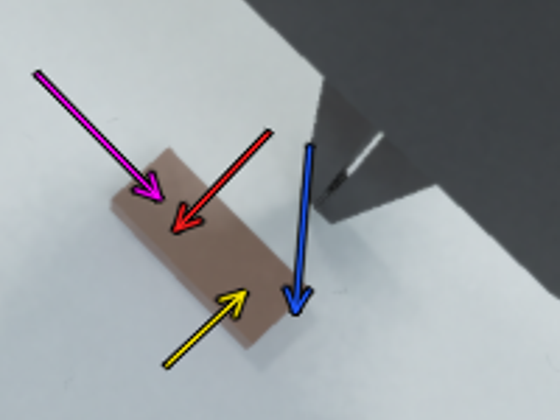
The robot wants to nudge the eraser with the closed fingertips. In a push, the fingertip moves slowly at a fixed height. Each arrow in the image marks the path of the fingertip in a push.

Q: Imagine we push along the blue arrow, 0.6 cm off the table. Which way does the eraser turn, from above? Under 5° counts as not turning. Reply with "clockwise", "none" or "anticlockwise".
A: clockwise
